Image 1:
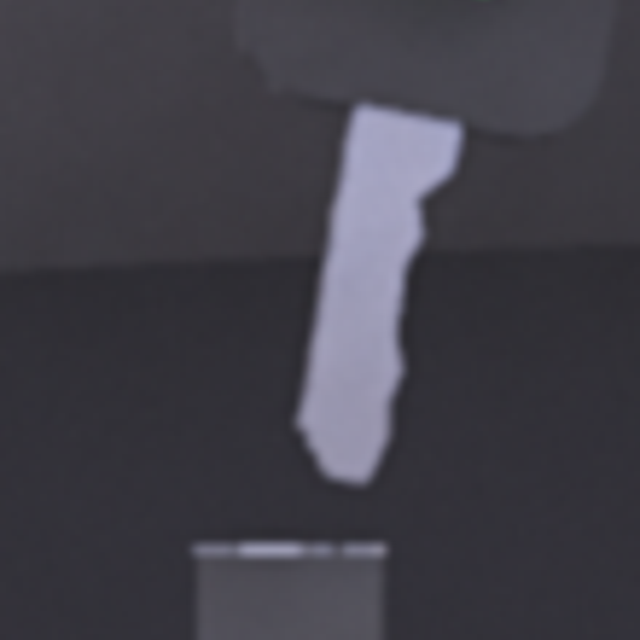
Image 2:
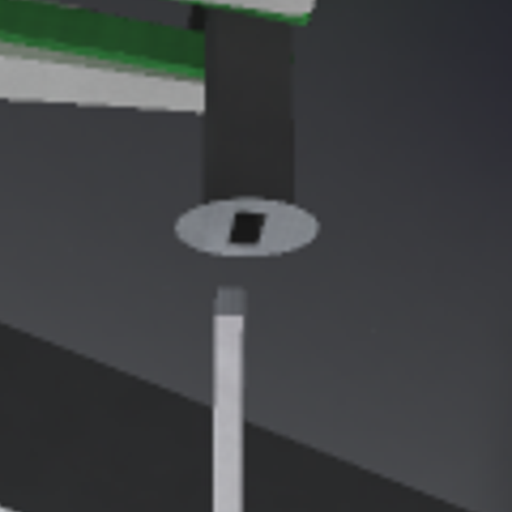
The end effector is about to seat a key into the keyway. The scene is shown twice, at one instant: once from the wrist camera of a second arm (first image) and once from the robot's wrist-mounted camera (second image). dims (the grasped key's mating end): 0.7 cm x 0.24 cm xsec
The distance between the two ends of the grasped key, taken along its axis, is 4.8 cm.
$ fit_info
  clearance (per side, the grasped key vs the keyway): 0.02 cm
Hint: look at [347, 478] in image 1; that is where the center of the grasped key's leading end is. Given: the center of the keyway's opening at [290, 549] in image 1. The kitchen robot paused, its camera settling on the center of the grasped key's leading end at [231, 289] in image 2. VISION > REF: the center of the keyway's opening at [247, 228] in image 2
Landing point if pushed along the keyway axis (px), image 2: [231, 244]
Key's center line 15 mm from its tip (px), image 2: [229, 452]
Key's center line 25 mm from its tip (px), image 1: [410, 101]
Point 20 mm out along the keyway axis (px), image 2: [248, 440]

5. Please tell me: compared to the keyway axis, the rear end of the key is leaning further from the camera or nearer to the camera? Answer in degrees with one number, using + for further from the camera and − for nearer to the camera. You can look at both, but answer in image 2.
+10.9

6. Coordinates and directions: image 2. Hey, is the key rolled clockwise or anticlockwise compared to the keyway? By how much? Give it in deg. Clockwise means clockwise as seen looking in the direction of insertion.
Anticlockwise, 9.2°

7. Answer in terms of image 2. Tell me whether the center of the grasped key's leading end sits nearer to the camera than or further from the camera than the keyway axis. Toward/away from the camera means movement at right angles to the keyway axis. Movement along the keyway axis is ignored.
Further

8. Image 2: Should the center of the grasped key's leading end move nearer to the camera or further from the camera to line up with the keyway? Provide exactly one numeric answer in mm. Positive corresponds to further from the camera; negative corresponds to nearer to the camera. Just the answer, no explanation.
-4
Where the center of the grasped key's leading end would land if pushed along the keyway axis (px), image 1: [349, 548]
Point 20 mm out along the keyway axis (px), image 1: [282, 243]

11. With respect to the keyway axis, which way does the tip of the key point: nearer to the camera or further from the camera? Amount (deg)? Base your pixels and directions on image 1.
Nearer, 0.1°

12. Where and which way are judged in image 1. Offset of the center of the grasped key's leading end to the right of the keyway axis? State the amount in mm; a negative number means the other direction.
+4

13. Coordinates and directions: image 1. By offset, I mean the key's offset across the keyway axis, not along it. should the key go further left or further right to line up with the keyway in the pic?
further left

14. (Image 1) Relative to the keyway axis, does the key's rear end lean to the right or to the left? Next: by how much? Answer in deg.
Right, 10.9°

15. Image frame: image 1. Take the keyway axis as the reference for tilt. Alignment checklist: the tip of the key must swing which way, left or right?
right
